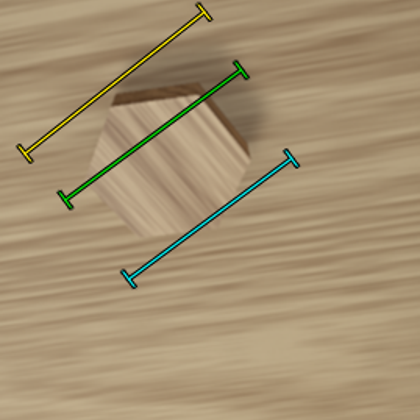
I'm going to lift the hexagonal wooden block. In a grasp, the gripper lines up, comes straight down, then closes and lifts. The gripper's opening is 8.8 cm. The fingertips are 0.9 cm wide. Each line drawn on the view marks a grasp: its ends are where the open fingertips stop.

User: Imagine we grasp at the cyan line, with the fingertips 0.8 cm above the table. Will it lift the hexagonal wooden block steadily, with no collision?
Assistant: No
